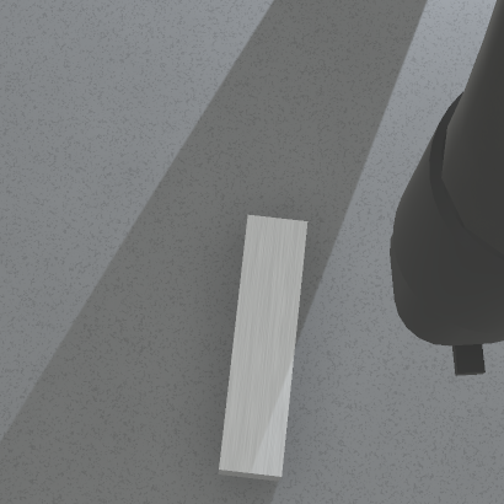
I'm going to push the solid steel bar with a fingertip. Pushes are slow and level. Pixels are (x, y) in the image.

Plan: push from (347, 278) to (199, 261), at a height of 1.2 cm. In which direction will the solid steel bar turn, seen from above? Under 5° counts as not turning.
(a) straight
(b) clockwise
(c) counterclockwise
c
